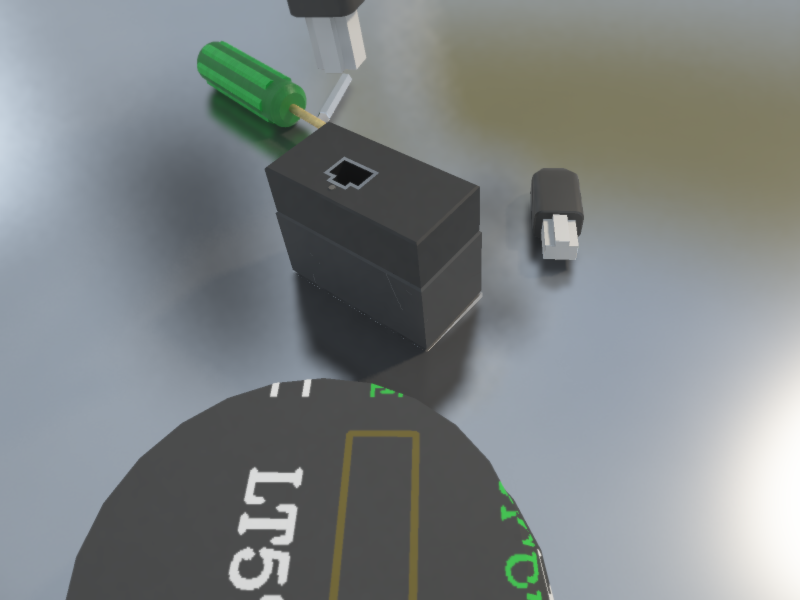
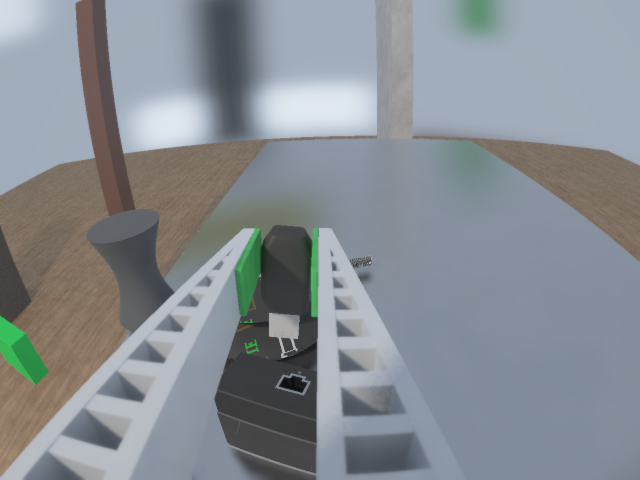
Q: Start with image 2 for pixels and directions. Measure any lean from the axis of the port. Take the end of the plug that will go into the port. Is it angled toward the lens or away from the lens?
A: Away from the lens

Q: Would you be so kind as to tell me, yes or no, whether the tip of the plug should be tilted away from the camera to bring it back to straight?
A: No

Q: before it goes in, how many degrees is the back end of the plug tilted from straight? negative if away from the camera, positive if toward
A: +5°

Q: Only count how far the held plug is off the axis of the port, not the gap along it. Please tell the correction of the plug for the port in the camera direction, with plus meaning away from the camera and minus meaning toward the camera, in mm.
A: +3 mm

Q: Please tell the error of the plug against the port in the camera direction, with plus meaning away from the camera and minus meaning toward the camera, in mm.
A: -3 mm

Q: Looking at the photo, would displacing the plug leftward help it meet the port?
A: No

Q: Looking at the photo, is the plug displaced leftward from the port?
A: Yes

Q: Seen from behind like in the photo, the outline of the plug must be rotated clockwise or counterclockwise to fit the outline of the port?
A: clockwise

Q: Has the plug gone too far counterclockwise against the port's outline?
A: Yes

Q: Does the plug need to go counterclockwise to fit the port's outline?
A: No

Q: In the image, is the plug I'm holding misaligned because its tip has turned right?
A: No
